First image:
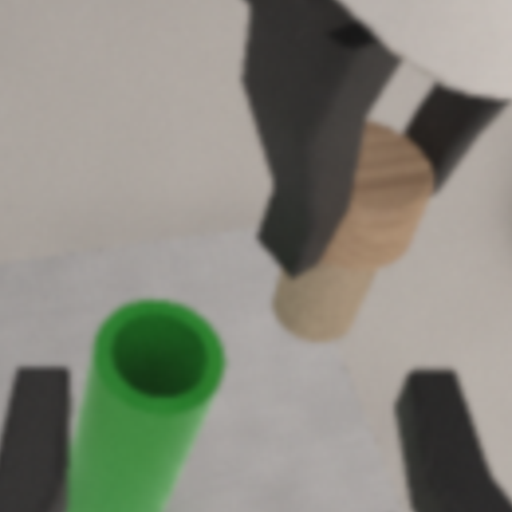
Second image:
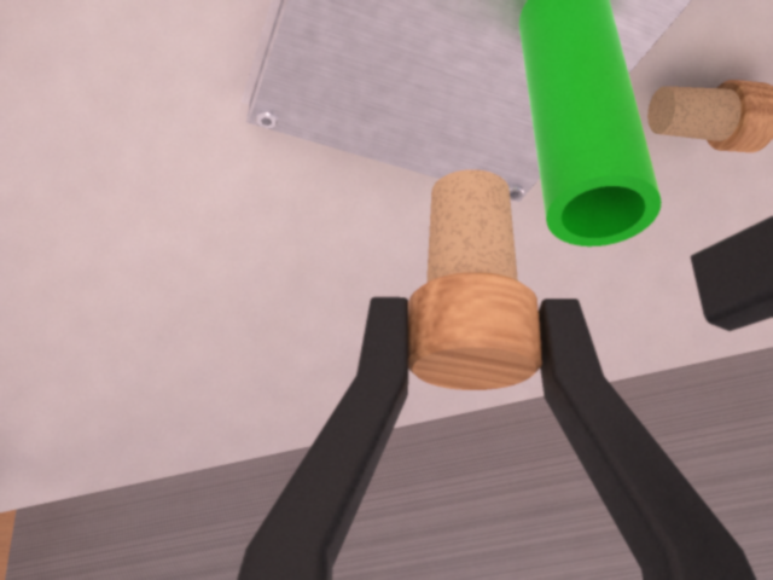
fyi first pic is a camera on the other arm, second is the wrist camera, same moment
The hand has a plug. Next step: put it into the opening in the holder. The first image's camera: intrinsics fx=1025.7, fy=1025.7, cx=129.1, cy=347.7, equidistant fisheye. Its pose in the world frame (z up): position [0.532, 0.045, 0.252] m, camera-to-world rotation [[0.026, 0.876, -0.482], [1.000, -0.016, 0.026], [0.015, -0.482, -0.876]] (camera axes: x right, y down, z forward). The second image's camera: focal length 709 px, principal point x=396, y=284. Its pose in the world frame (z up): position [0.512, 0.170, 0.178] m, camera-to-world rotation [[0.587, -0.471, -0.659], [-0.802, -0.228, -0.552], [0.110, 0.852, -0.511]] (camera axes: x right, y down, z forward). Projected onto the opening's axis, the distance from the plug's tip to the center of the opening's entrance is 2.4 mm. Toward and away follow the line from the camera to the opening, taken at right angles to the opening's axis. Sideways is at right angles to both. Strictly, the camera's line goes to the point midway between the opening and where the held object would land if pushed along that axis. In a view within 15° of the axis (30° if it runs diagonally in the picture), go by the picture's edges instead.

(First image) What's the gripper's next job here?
Swing the plug's tail end 5 degrees to the right and 4 degrees toward the viewer, pivoting on its tip. Shift the plug 22.2 mm to the left and 21.0 mm toward the viewer. Then slide it straight in.
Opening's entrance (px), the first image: x=159, y=354
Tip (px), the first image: x=313, y=309
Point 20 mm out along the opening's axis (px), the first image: x=180, y=292
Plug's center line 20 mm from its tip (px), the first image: x=338, y=236
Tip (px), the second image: x=470, y=192
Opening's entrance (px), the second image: x=602, y=213
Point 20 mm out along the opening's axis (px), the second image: x=618, y=291
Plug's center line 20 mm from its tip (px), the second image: x=472, y=281
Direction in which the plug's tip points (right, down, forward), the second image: [0.03, -0.89, 0.46]
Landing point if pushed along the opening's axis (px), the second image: x=469, y=183
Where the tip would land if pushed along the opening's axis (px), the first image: x=309, y=316

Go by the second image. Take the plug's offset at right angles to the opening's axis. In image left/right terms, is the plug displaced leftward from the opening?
Yes
